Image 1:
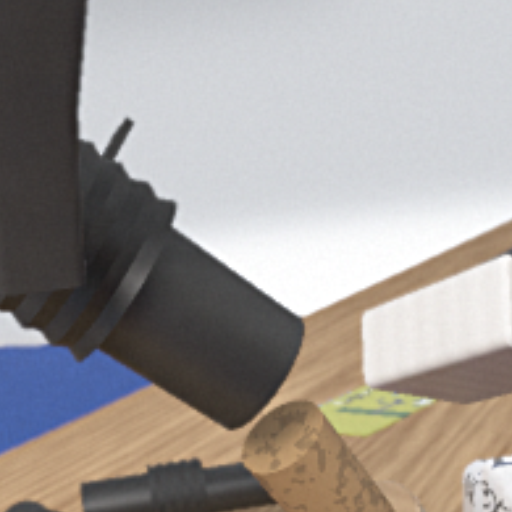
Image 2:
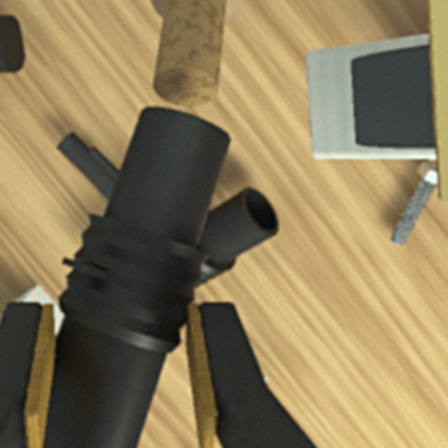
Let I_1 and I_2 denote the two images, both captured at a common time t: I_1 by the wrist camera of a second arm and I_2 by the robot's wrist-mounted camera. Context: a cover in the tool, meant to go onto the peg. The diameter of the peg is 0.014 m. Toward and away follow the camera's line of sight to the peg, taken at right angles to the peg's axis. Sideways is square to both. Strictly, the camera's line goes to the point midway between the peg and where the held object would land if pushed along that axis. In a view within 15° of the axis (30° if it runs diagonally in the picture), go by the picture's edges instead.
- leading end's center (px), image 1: (263, 373)
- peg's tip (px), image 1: (281, 436)
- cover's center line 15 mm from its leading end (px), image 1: (174, 314)
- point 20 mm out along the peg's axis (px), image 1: (206, 343)
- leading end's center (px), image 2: (186, 124)
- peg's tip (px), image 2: (185, 87)
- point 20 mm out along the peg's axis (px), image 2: (175, 170)
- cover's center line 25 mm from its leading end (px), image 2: (144, 245)
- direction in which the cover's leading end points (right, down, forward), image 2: [0.33, -0.93, 0.18]
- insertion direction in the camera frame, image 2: [0.15, -0.85, 0.50]
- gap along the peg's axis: 11 mm
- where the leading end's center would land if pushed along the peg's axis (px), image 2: (191, 78)
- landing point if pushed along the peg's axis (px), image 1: (303, 425)
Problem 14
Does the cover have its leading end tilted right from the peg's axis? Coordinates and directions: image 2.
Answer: yes
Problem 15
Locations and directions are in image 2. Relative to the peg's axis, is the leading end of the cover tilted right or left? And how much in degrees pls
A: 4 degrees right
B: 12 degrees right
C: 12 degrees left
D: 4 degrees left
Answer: B
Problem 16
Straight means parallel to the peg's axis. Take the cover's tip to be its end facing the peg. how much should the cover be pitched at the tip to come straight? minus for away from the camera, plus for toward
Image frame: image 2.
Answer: -19°
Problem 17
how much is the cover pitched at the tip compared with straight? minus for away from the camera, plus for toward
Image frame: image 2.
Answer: +19°
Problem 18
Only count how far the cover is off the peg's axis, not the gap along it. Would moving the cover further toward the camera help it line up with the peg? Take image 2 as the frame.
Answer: No
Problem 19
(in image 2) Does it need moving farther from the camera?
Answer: Yes.
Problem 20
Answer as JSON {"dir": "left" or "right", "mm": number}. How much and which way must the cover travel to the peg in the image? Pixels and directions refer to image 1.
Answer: {"dir": "left", "mm": 4}
